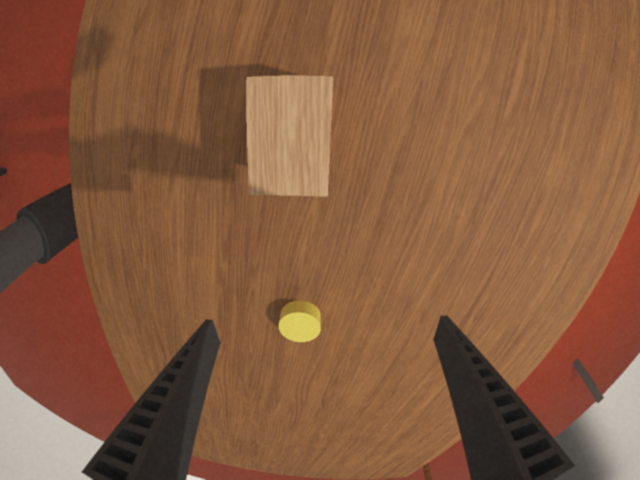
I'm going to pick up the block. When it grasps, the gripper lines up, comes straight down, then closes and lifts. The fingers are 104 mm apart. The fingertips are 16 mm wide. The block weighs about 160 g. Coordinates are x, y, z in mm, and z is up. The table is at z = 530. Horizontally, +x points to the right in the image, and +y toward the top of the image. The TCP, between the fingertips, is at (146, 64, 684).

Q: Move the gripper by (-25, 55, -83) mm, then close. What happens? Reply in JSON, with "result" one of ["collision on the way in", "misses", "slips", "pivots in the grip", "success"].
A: {"result": "misses"}

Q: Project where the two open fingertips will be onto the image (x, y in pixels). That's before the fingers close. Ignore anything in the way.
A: (208, 174) and (369, 167)

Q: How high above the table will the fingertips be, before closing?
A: 72 mm

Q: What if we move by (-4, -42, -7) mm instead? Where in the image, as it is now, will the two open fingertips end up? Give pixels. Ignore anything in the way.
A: (230, 372) and (407, 370)

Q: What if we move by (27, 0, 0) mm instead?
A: (271, 335) and (483, 323)

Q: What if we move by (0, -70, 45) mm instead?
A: (230, 468) and (419, 467)

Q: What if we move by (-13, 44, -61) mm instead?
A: (215, 199) and (394, 194)
